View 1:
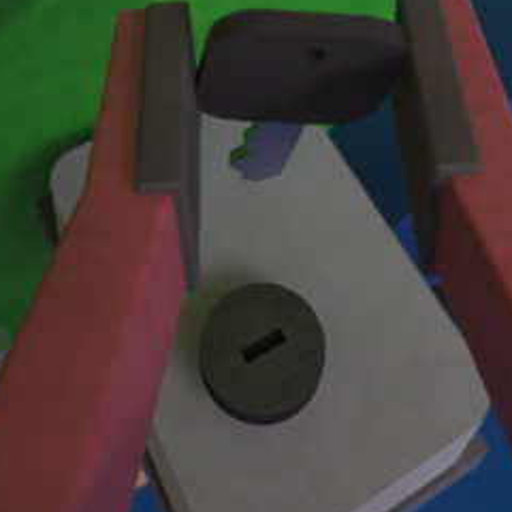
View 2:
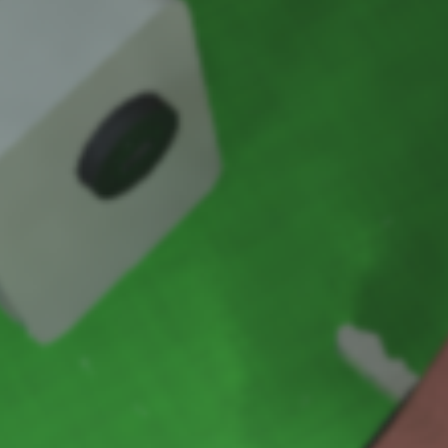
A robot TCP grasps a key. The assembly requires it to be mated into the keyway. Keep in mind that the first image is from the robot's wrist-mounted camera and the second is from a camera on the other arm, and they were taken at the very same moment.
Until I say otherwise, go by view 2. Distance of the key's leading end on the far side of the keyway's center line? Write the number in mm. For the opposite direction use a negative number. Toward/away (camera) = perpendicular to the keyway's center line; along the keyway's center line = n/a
8.2

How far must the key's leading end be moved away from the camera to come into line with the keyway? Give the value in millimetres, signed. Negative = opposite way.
-8.2

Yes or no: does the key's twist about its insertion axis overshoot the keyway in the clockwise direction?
Yes

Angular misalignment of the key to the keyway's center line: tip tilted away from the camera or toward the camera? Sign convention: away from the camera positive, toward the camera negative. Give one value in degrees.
9.9

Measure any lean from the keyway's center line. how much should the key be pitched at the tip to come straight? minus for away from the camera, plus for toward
+9.9°
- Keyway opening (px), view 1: (263, 346)
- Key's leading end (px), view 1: (250, 173)
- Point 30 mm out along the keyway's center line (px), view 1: (273, 281)
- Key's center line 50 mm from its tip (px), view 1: (318, 24)
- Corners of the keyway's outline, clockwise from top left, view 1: (239, 351), (279, 328), (286, 340), (246, 364)
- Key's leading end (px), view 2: (341, 330)
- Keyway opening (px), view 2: (137, 154)
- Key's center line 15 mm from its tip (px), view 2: (392, 375)
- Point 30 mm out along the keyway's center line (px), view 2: (240, 242)
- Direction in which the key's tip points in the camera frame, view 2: [-0.70, -0.58, 0.41]
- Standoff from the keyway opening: 56.7 mm
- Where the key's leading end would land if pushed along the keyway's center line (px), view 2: (148, 164)
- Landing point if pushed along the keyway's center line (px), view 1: (236, 313)
